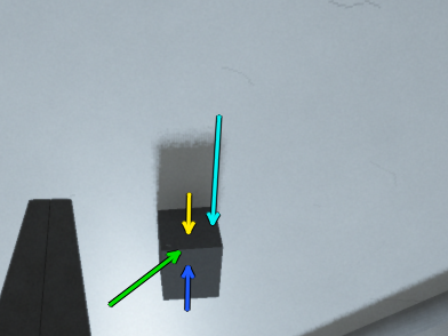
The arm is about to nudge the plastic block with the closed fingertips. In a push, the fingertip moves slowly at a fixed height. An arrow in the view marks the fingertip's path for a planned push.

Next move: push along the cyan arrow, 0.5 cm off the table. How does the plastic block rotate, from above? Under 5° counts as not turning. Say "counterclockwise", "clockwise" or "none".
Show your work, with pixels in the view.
The push goes from (219, 116) to (212, 223).
In the view, it goes mostly down.
The center of mass is at (188, 254). Projected to the push's height, it's at (187, 245).
The push's line passes right of the center of mass.
Pushing down, right of the center of mass, turns it clockwise.
Answer: clockwise
